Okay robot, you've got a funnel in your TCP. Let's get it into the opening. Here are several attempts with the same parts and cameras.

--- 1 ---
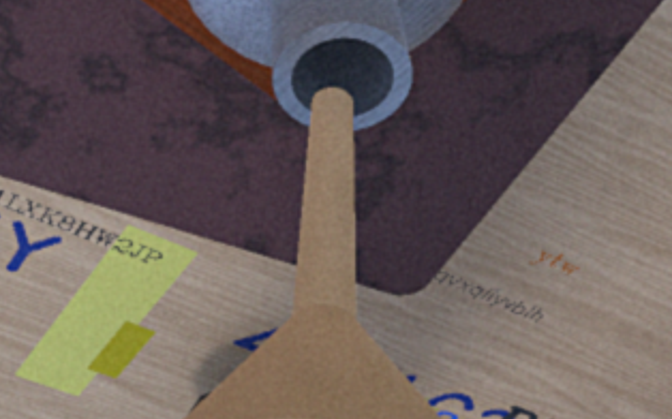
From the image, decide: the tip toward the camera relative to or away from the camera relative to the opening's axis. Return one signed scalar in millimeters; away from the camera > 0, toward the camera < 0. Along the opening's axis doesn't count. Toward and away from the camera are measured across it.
2.1
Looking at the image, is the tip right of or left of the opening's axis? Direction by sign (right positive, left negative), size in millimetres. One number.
-2.3

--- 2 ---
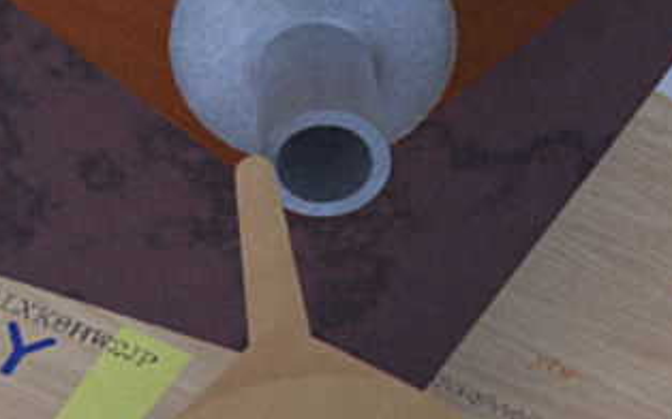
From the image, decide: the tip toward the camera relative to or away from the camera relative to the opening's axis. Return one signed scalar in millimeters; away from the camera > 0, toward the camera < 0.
-1.2
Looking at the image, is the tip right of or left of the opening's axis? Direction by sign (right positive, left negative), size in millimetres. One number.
-13.2

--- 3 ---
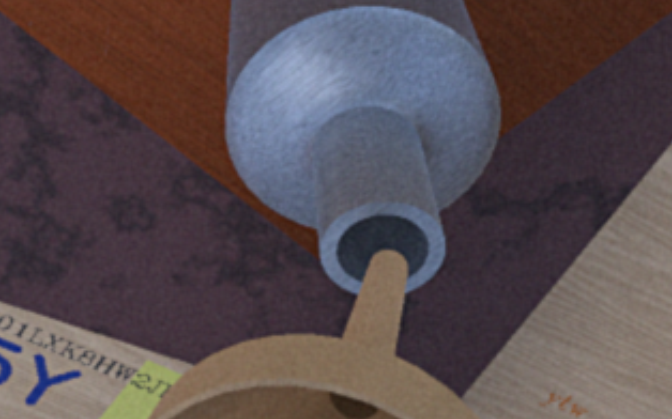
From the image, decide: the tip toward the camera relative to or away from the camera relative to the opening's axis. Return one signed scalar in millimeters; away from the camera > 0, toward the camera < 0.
-3.5
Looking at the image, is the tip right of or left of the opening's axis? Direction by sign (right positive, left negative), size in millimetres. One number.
0.6

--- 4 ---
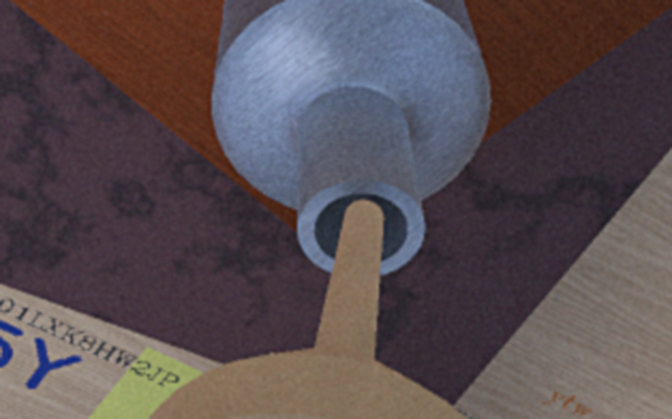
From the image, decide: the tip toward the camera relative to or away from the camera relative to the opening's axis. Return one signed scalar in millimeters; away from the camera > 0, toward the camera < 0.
-7.8
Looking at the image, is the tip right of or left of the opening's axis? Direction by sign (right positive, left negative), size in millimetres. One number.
0.9

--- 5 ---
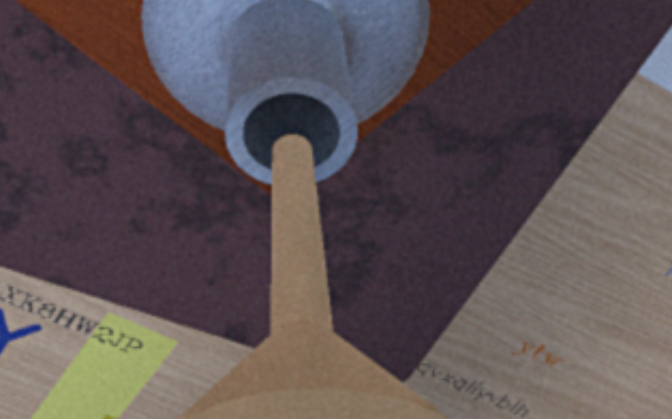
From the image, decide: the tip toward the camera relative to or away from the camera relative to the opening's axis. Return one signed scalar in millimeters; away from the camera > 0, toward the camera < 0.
0.0
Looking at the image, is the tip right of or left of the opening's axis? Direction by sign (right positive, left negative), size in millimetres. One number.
0.0

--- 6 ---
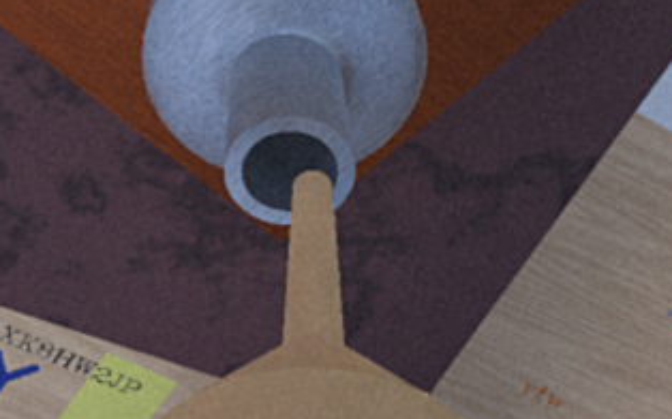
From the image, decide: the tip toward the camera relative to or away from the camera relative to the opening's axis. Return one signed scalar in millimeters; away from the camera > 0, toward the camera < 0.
1.5
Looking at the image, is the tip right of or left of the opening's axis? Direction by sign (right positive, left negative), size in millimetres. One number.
4.2

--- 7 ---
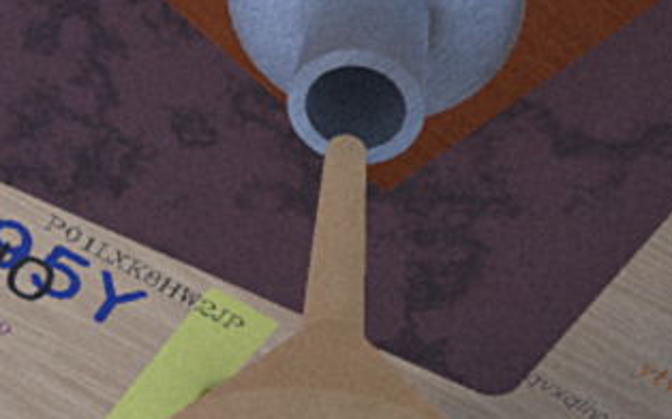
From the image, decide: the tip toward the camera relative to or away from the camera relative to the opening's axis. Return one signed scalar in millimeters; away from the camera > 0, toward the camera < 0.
7.6
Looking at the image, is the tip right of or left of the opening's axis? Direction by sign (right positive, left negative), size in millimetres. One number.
-0.5

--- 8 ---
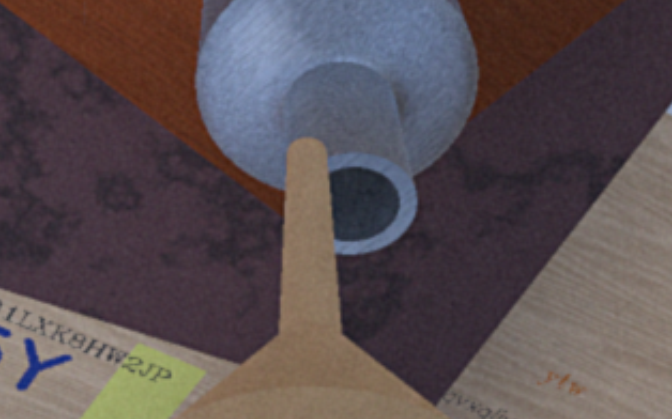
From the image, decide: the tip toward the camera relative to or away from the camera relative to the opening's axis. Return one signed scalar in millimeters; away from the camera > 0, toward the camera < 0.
-15.3
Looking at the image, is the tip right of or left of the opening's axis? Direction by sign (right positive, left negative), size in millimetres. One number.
-7.6
